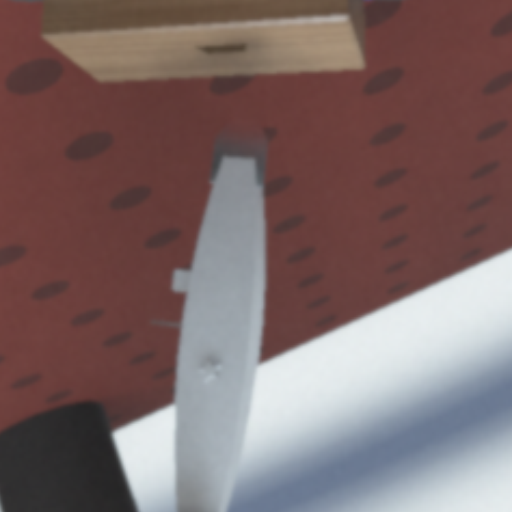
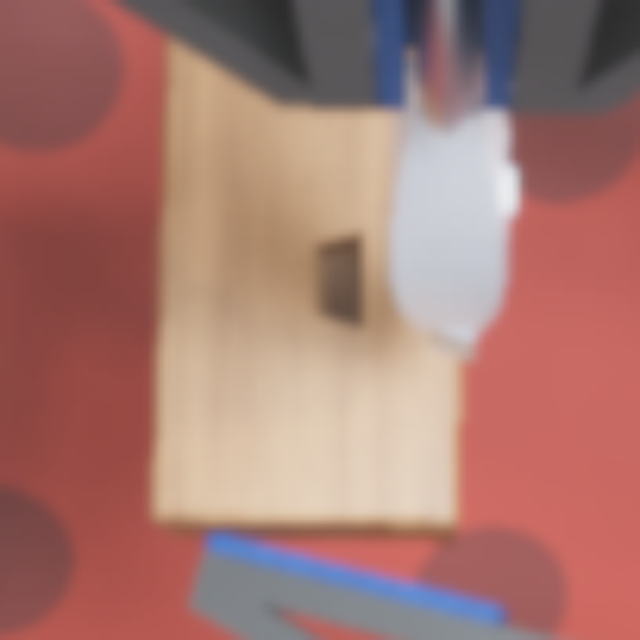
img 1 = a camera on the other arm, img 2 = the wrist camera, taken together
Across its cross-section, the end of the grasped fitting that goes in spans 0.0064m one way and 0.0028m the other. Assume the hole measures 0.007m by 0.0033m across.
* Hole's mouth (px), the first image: (223, 48)
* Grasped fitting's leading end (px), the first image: (246, 117)
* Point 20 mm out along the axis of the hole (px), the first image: (220, 202)
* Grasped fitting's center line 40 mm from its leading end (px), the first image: (206, 471)
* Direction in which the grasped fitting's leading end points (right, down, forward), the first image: [0.12, -0.97, 0.20]
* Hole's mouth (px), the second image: (339, 279)
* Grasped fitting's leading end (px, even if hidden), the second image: (451, 325)
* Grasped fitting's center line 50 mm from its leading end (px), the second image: (446, 59)
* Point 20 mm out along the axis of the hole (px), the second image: (329, 224)
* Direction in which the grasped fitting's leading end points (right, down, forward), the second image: [0.02, 0.21, 0.98]
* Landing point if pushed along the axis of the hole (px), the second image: (450, 350)
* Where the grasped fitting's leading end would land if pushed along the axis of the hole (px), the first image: (248, 27)
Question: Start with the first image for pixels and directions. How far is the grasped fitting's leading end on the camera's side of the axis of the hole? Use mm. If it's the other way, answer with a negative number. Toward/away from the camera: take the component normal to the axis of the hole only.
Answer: 8.6
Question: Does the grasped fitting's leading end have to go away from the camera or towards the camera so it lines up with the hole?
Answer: Away
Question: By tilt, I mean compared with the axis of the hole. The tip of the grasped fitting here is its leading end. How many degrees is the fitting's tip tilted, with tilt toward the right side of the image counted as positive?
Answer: 5.7°
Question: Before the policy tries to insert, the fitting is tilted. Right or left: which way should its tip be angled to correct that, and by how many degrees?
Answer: Left, 5.7 degrees
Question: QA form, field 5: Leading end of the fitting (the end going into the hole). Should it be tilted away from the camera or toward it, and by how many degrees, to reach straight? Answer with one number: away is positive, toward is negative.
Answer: 2.0°
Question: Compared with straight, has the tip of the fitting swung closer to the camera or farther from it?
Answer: closer
